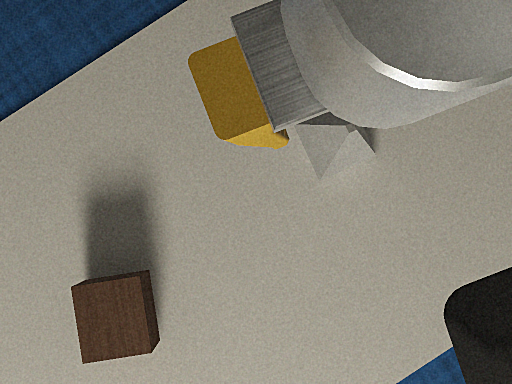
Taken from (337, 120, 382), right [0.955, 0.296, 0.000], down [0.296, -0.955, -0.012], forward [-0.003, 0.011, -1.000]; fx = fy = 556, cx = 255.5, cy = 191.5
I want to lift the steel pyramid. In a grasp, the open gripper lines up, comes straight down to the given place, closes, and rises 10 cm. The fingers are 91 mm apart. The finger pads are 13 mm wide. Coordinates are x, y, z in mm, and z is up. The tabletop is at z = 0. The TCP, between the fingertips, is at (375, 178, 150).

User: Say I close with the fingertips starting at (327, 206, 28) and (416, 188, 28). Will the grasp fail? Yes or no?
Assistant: Yes
